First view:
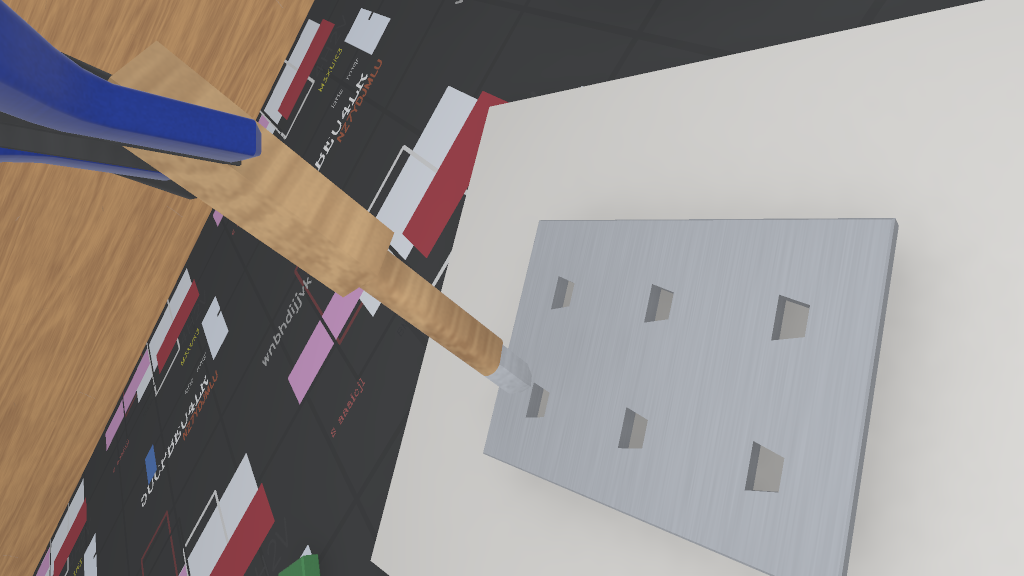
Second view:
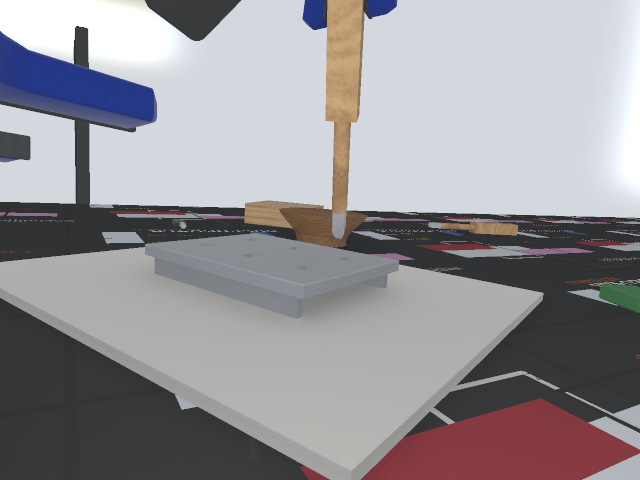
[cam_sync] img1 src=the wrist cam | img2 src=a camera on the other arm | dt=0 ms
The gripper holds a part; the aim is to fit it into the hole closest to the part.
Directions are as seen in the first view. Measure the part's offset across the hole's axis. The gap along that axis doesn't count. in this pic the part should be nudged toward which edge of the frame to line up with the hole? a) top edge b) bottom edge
b
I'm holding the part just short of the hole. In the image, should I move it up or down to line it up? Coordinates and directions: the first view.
down
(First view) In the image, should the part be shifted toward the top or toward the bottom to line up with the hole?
Toward the bottom
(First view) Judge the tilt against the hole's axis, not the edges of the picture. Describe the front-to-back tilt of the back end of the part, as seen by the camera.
Leaning away from the camera
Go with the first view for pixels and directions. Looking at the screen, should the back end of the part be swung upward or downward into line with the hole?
downward
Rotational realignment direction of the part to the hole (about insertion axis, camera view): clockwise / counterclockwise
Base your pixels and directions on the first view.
clockwise
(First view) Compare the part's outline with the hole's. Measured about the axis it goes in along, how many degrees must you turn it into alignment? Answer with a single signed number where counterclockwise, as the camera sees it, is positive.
-28 degrees
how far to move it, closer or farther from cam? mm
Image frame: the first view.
farther, 3.0 mm
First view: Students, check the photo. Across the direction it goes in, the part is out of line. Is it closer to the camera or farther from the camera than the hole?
Closer
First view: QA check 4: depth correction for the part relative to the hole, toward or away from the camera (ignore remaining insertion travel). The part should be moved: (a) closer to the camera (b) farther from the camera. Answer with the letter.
b
